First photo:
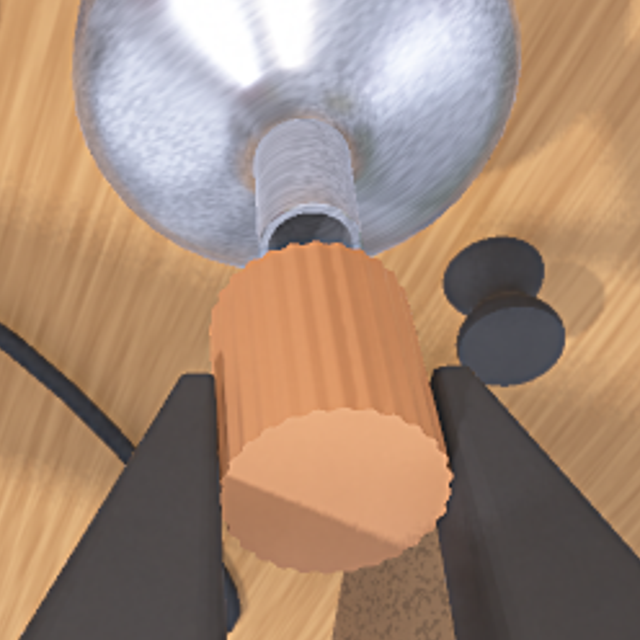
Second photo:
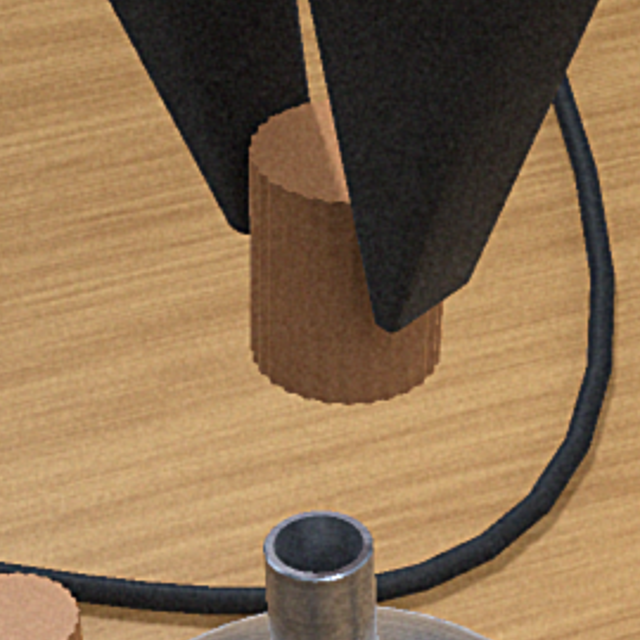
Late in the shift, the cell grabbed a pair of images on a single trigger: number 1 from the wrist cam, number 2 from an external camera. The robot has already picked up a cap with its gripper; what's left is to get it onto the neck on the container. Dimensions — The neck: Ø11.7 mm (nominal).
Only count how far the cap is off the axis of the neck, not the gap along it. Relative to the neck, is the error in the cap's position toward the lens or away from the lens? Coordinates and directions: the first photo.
Toward the lens
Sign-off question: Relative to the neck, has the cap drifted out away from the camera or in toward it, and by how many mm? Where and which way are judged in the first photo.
In toward the camera, 6 mm
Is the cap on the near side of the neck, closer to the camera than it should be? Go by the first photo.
Yes
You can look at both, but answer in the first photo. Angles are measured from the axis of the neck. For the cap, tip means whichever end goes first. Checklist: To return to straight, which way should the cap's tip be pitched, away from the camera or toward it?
The tip should be pitched 2° toward the camera.
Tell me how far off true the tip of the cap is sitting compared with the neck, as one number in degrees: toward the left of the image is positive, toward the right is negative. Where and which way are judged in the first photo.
2°
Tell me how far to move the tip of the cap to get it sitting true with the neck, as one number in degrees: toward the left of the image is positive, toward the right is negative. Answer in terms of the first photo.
-2°
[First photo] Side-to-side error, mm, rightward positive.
-1 mm
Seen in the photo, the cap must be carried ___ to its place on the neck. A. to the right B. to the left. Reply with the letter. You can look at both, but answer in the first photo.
A
